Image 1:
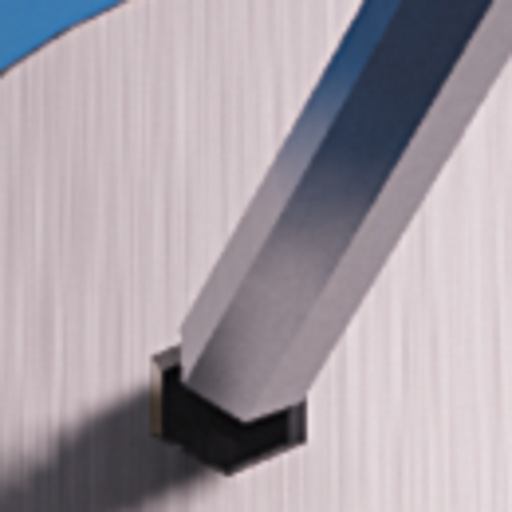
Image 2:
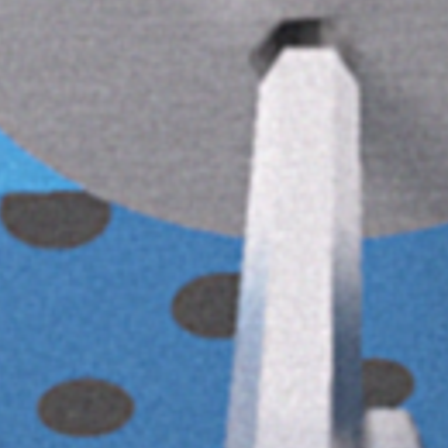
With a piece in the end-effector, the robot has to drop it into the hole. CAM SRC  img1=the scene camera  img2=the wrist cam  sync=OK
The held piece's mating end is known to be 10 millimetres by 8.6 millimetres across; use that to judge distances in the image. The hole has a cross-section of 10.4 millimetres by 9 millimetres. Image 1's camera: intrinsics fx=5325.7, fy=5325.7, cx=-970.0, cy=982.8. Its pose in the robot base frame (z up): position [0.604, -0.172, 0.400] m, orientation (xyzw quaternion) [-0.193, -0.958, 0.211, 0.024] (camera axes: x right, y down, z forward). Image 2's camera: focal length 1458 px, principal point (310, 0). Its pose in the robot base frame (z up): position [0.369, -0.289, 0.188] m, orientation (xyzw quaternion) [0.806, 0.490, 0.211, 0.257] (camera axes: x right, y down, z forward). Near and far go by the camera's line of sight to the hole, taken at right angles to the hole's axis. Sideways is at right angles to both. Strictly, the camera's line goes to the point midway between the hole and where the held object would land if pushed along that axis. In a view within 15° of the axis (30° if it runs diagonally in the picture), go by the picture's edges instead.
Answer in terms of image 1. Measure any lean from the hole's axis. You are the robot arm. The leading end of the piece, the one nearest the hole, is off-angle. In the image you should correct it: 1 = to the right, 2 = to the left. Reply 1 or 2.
1
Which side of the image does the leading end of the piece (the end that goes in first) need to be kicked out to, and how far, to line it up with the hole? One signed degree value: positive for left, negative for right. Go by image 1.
-8°
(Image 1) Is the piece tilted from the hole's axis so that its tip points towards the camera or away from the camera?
towards
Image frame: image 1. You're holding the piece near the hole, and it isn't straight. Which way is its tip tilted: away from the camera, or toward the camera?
toward
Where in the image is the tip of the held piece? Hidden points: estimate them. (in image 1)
(238, 369)
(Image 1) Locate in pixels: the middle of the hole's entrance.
(227, 399)
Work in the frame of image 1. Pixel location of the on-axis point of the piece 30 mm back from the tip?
(397, 95)
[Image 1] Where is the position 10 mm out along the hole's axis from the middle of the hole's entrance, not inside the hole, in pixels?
(252, 325)
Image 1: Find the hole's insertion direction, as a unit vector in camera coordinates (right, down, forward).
[0.04, 0.41, 0.91]
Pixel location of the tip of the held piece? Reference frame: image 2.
(309, 83)
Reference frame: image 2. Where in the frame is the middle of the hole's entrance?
(306, 57)
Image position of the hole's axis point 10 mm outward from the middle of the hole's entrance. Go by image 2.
(314, 123)
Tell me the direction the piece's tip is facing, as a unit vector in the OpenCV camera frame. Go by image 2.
[0.02, -0.47, 0.88]
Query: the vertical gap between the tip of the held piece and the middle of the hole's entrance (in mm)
4.1 mm
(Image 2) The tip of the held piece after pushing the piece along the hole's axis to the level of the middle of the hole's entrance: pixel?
(306, 57)
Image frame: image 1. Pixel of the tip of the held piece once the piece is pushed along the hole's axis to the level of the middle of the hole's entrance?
(228, 399)
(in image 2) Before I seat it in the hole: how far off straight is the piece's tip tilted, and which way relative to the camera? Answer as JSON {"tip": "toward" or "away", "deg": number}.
{"tip": "away", "deg": 11}
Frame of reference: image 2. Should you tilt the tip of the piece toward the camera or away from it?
toward
